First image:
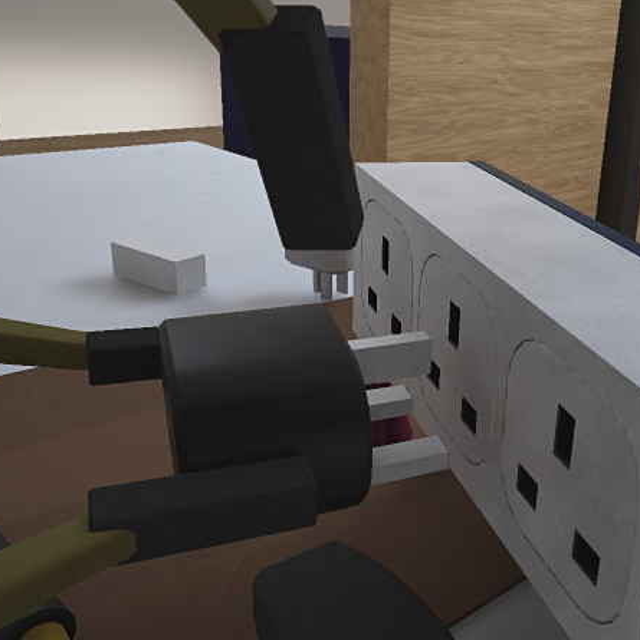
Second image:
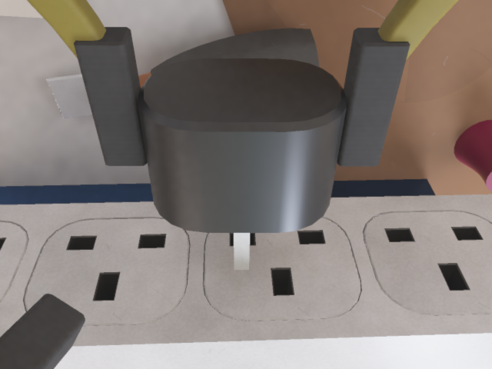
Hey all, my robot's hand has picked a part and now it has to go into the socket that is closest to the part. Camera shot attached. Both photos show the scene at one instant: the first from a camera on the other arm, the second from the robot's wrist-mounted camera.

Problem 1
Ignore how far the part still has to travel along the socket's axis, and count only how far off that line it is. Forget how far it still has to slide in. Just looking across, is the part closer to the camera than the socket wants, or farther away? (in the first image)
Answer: closer
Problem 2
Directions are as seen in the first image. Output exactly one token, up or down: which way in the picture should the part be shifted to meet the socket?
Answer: up
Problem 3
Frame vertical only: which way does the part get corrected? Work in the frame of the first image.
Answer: Toward the top
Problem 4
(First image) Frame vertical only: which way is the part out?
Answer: Toward the bottom
